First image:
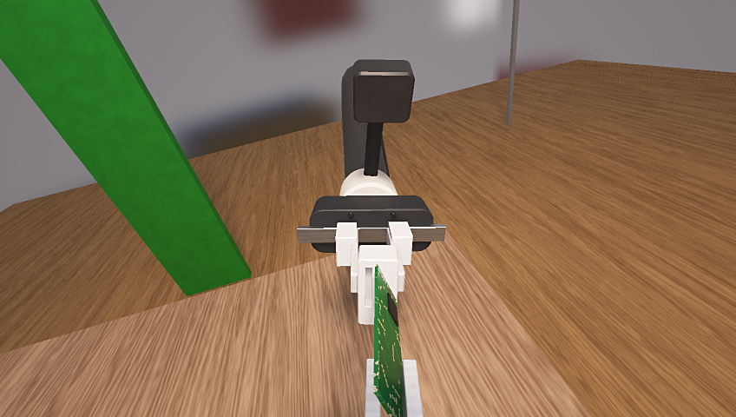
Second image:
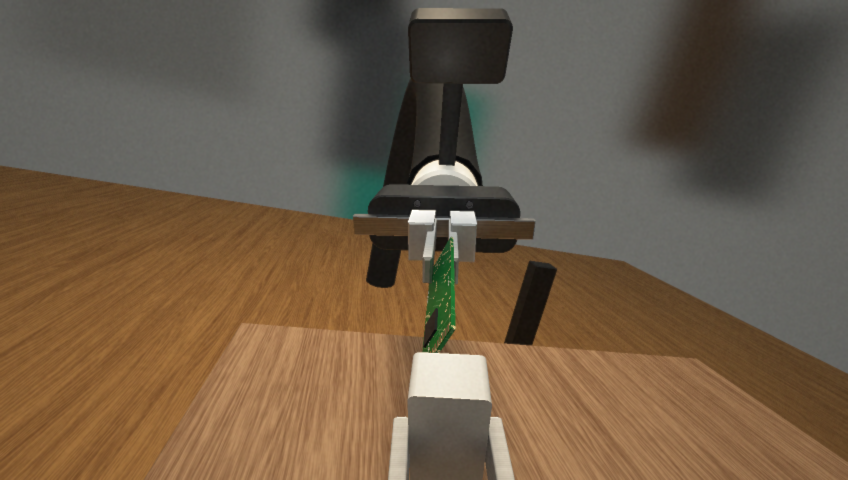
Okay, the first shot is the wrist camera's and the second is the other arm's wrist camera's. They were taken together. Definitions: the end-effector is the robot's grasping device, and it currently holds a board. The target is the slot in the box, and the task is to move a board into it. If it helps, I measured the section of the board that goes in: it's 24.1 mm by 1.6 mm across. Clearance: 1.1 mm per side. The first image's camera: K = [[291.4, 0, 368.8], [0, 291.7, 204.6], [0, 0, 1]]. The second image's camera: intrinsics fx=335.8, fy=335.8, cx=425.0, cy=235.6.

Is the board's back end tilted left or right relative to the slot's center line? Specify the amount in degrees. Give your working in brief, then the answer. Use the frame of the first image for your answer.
Leading end at (385, 282)
50 mm back along its center line: (389, 366)
If it were straight, that would be at (389, 366)
The difference has a component of 0.0 px right
At about 2.75 px/mm, that's 0.0 / 2.75 = 0.0 mm
Its back end leans asin(0.0 / 50) = 0° that way
Answer: 0°

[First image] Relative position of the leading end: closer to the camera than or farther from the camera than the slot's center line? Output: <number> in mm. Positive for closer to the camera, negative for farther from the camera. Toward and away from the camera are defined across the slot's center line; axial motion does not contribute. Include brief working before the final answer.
The first image: leading end at (385, 282), slot at (368, 287)
The second image: leading end at (437, 353), slot at (463, 394)
Let g be the gap along the axis, d the offset away from the first image's camera, and s the offset to the right in the first image
s ≈ 9.3 mm
In the first image it looks -3.0 mm out along the axis: 0.61 g + 0.79 d - 0.04 s = -3.0
In the second image it looks 12.5 mm out along the axis: 0.78 g - 0.62 d + 0.06 s = 12.5
Solving: g = 7.8 mm, d = -9.4 mm
Answer: 9.4

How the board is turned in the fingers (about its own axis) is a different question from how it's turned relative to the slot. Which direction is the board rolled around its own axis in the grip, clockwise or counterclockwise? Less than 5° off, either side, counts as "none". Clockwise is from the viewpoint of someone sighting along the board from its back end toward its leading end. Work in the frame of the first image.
counterclockwise

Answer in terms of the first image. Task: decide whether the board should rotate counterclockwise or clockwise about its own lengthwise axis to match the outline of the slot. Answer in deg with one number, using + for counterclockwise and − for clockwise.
-25
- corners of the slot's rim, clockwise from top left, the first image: (365, 267), (372, 267), (371, 306), (365, 306)
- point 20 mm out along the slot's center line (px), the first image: (367, 313)
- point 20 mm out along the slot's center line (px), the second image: (461, 349)
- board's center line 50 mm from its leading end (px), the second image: (440, 273)
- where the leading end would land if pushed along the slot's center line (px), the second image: (436, 371)
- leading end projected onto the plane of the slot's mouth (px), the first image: (385, 273)
